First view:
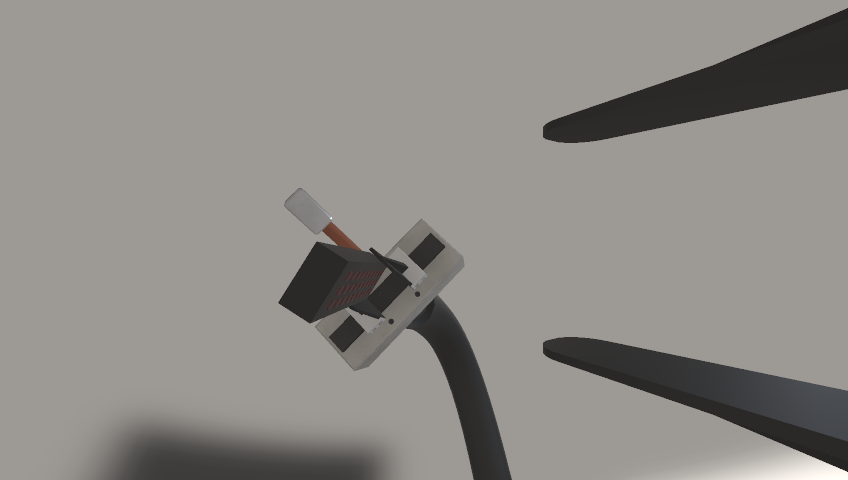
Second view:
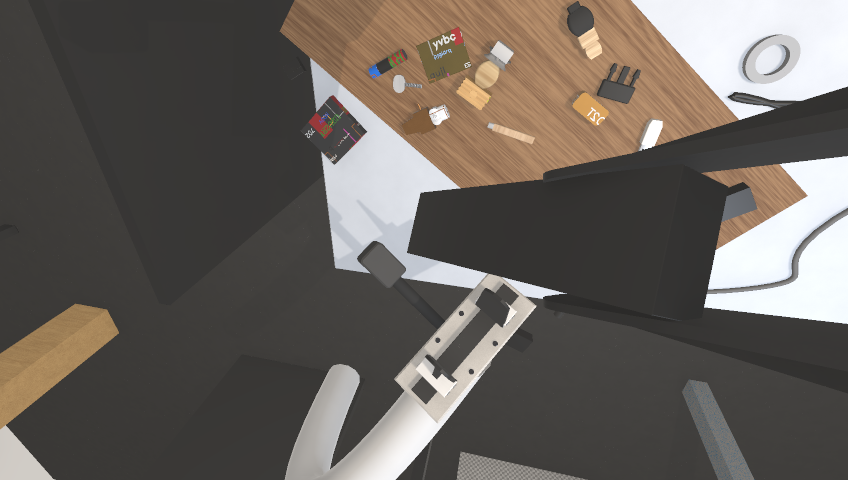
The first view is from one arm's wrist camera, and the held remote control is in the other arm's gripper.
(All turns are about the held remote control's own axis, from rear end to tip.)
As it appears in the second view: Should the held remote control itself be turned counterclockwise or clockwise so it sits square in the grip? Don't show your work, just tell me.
counterclockwise
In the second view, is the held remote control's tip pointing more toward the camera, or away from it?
away
